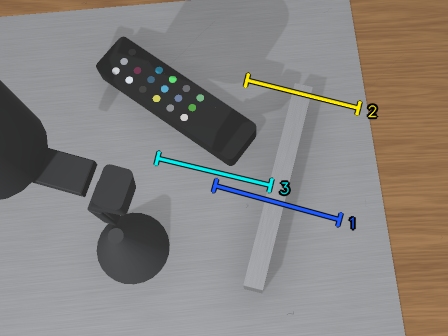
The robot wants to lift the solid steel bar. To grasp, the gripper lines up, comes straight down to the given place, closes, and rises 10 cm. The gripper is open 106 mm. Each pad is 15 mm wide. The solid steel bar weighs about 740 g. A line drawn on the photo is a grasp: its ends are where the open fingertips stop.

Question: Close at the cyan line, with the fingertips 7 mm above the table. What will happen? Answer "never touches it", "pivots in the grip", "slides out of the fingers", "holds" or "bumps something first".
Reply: bumps something first
